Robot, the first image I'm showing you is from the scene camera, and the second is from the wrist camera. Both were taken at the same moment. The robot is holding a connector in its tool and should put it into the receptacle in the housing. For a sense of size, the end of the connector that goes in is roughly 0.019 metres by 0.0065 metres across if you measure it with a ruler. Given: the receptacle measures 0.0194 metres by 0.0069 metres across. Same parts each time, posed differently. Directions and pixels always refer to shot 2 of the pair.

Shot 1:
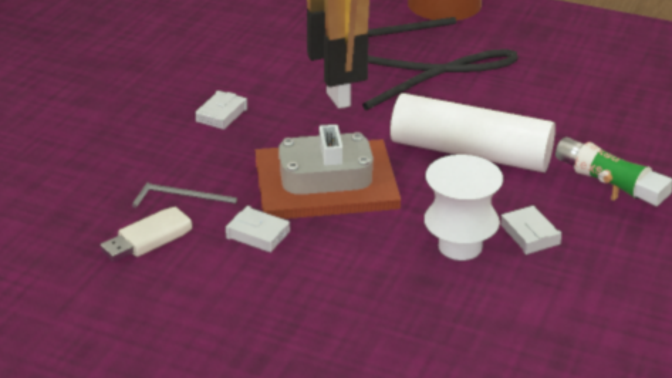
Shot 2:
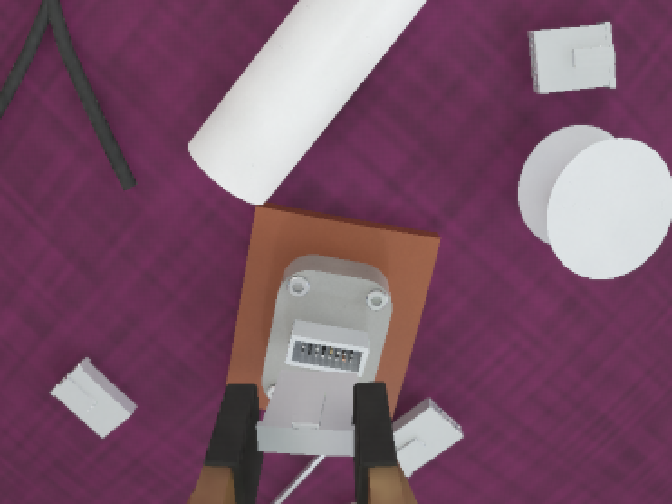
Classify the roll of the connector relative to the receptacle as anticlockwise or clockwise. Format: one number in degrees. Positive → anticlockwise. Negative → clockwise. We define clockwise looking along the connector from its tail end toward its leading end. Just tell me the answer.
12
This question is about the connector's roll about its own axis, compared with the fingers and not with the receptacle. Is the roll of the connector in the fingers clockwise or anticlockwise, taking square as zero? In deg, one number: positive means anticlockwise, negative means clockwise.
0
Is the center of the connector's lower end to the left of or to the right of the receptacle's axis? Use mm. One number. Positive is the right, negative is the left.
-1.4
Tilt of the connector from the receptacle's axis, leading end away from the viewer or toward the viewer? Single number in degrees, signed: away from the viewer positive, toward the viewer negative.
1
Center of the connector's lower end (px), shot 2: [319, 382]
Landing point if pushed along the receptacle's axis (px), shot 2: [323, 342]

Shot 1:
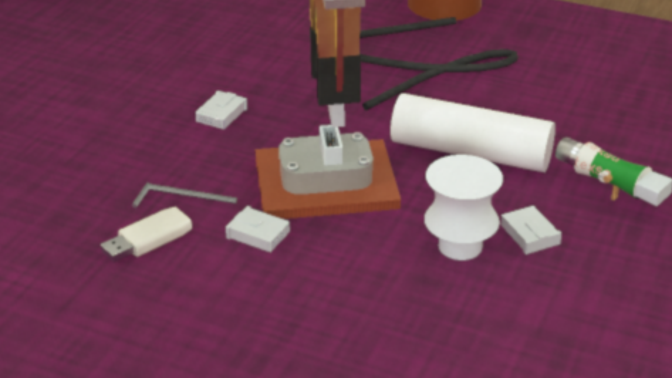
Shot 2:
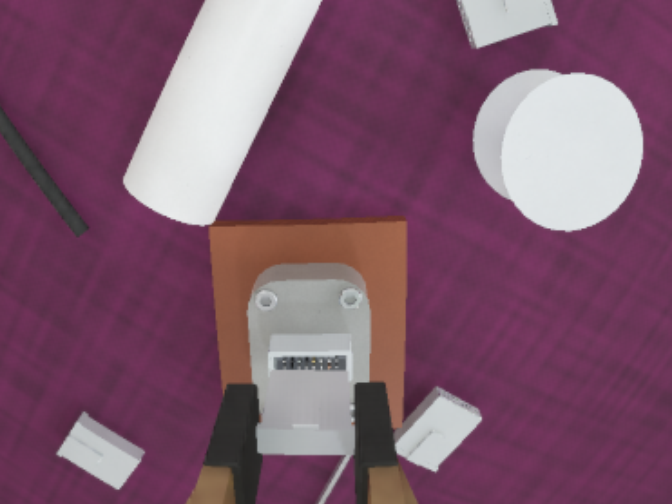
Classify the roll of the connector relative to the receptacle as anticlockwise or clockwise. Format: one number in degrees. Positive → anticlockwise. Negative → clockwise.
-2
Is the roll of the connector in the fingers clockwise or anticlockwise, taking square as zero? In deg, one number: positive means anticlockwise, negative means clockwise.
-2
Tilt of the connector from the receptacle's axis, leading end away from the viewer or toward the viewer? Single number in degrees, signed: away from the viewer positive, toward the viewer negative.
-1
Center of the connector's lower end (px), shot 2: [309, 380]
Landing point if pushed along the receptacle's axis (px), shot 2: [310, 357]

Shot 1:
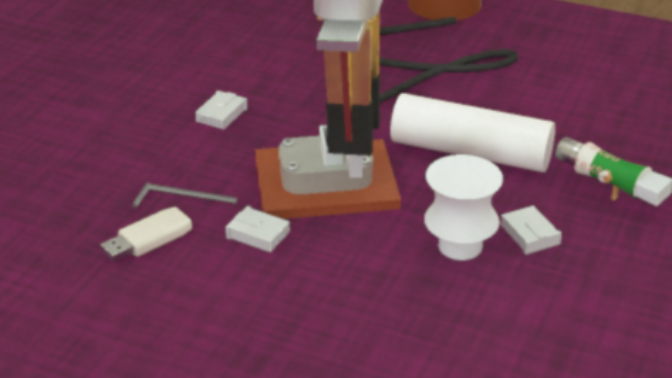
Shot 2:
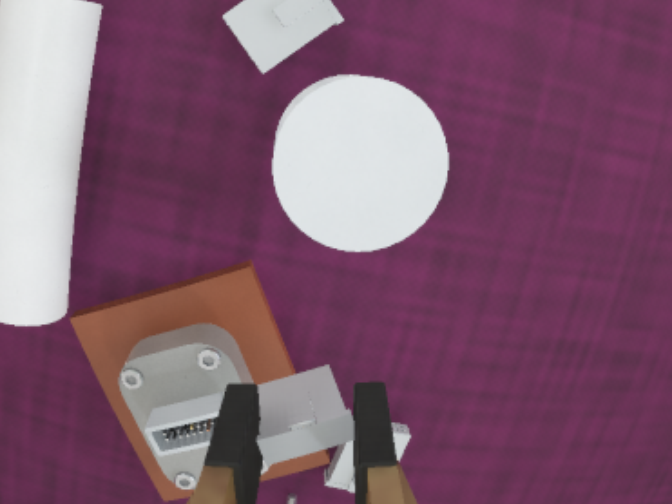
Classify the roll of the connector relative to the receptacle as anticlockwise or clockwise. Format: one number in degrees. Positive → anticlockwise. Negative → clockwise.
-3
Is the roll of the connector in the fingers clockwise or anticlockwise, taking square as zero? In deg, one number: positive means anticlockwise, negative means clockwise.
14
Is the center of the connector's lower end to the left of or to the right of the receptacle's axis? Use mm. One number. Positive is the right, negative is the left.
25.5
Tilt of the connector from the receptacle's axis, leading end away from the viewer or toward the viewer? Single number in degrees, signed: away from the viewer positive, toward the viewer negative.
3
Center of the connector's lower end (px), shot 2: [295, 385]
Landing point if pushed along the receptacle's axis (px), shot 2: [294, 380]

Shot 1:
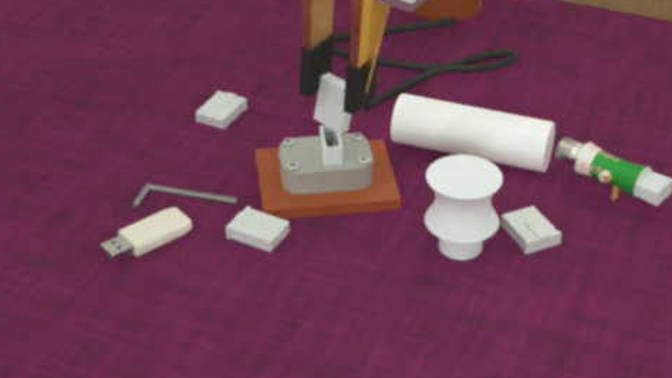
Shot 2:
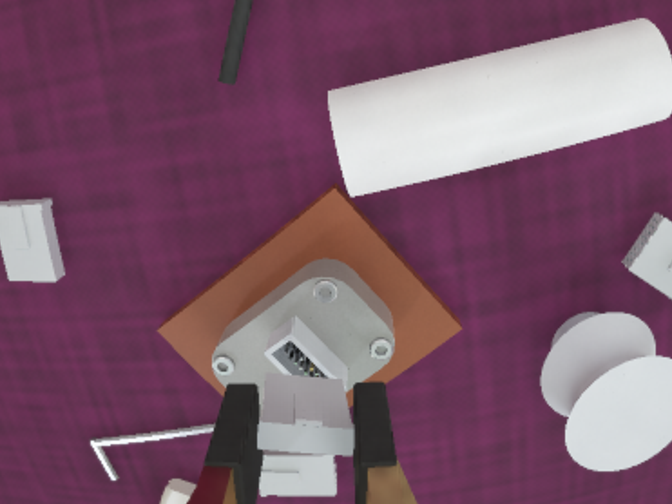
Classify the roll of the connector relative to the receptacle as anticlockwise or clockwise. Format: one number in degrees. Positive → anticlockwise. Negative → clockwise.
42
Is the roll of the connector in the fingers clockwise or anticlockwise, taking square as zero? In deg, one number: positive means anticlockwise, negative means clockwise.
-8
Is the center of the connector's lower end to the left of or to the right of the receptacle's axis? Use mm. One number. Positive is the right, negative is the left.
0.0
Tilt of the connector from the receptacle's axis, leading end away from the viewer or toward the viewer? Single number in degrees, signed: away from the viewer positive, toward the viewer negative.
8
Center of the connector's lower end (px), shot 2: [302, 386]
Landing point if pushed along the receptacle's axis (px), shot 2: [305, 371]

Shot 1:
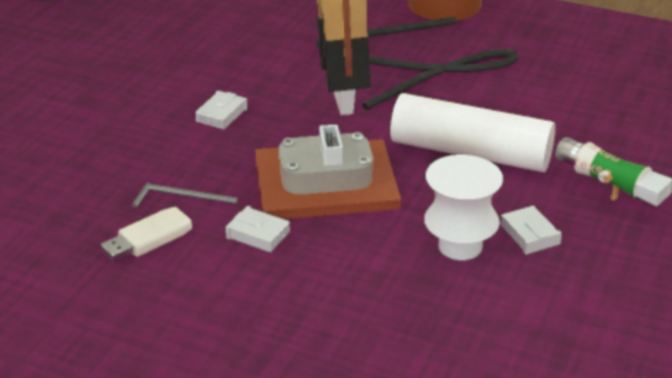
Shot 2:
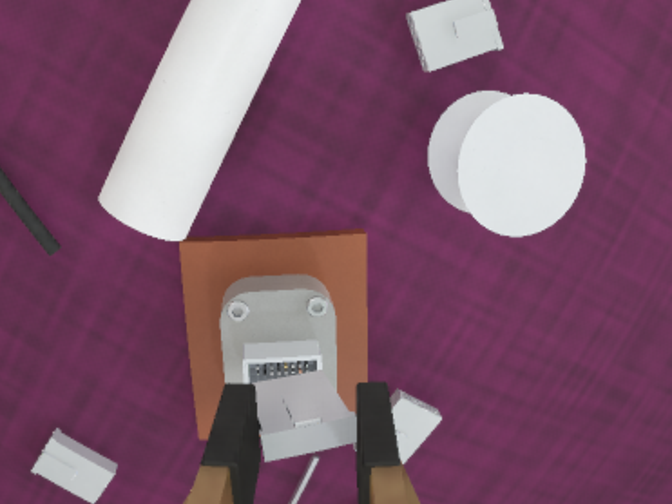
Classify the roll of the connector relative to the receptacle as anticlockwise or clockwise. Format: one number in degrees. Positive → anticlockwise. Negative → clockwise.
4
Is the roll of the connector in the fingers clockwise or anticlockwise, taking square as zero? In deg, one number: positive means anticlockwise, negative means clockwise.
5
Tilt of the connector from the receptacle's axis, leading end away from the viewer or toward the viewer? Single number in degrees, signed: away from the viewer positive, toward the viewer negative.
2
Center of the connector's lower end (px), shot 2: [285, 387]
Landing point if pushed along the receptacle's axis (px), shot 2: [281, 352]

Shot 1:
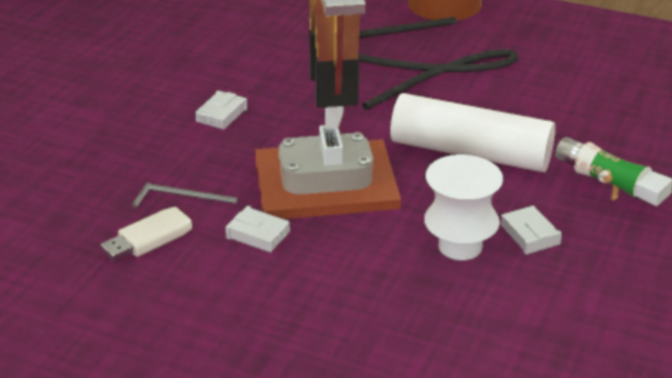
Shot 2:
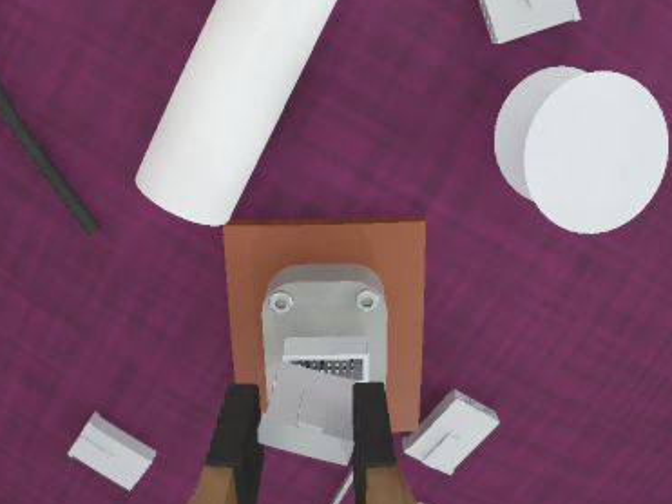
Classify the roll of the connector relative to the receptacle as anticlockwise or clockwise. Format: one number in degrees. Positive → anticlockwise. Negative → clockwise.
-17
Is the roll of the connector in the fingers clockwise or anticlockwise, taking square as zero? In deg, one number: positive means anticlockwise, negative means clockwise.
-17
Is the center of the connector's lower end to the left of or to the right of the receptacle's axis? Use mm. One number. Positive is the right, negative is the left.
-2.6
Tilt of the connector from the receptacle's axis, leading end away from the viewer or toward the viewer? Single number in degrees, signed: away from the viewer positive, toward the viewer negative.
0
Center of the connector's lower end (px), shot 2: [314, 380]
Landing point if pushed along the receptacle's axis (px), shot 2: [315, 363]
